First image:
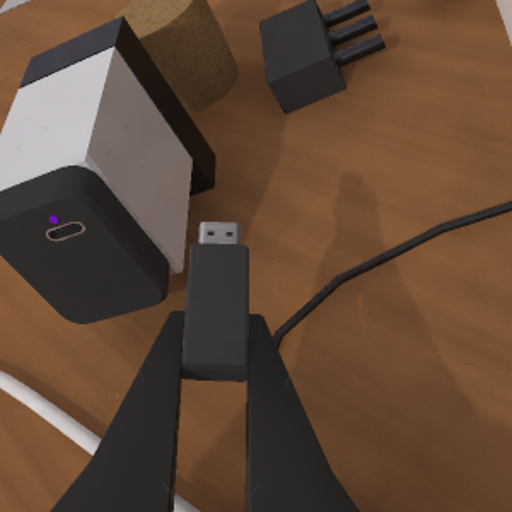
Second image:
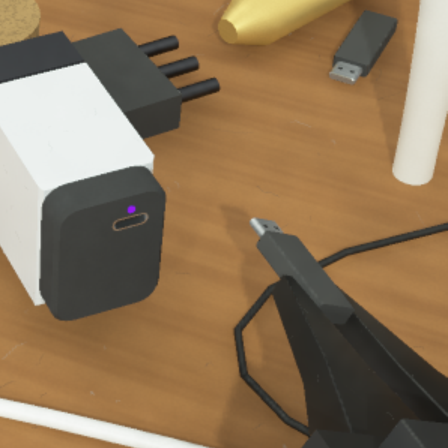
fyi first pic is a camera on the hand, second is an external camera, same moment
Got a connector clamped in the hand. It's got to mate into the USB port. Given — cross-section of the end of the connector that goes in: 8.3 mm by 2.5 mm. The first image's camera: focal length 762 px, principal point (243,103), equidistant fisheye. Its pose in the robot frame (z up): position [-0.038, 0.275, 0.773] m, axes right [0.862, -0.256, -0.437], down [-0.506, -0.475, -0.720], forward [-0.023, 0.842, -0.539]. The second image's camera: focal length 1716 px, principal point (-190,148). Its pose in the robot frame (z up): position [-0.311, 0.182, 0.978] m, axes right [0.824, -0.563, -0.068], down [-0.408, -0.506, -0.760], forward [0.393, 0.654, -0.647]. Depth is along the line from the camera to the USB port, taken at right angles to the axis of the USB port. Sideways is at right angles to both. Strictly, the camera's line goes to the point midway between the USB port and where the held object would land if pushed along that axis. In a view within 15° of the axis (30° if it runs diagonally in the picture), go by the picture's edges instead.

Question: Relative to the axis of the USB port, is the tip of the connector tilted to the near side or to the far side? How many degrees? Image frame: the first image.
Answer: 0 degrees
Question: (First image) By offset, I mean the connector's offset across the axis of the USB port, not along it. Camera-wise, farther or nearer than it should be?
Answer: Nearer
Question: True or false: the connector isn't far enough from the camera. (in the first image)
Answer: True
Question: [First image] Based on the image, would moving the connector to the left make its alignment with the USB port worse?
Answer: No
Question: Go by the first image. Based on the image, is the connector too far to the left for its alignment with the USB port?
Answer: No
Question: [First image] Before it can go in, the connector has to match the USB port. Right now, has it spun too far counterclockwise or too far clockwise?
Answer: clockwise
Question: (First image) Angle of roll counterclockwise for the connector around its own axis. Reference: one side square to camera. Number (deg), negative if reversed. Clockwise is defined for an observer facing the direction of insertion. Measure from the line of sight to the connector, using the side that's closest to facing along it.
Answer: 0
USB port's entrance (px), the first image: (65,231)
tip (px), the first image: (220,225)
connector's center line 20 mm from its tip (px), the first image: (217,306)
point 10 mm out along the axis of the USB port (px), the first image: (56,266)
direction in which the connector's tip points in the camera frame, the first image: [0.01, -0.60, 0.80]
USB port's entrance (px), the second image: (130,221)
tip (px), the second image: (262,222)
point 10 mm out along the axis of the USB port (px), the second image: (148,247)
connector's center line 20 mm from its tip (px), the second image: (302,275)
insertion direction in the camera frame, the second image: [-0.30, -0.60, 0.74]
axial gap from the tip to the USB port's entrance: 5.5 mm
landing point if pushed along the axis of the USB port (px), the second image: (251,208)
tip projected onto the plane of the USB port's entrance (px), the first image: (221,206)
